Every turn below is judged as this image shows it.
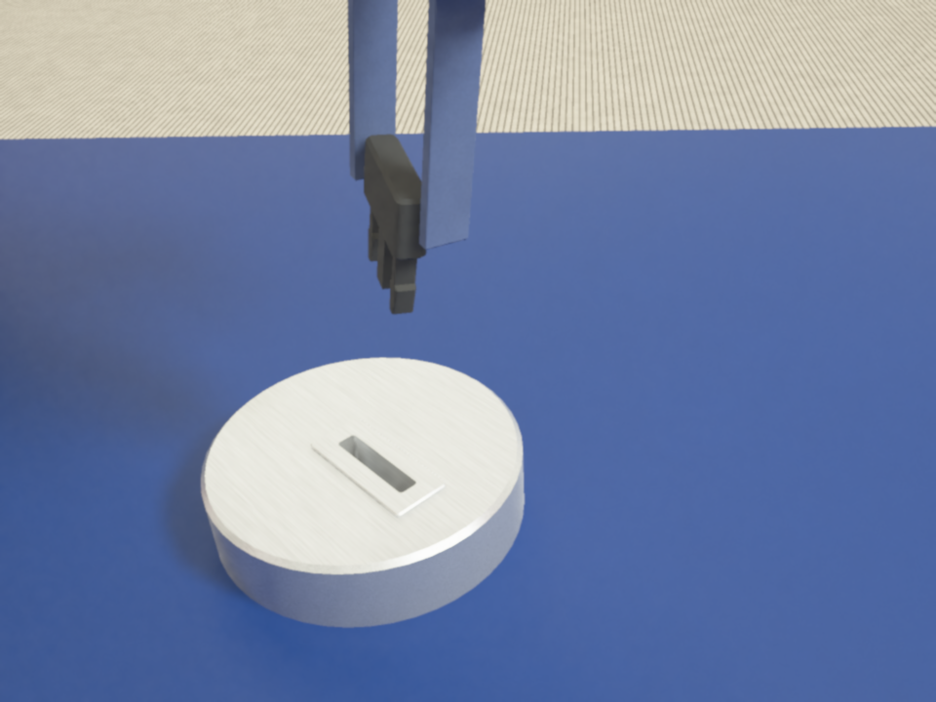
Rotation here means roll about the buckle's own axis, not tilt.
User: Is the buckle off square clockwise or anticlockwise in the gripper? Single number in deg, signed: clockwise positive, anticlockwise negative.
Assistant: 13
